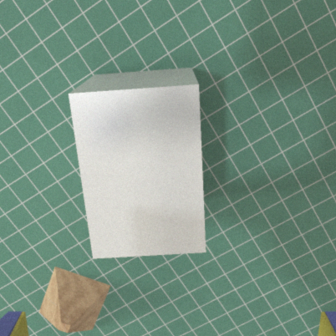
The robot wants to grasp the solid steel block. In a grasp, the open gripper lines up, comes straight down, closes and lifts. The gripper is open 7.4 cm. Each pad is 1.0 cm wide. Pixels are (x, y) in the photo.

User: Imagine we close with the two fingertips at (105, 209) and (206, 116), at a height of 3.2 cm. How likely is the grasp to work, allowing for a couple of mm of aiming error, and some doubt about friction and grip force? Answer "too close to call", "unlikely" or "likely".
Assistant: unlikely
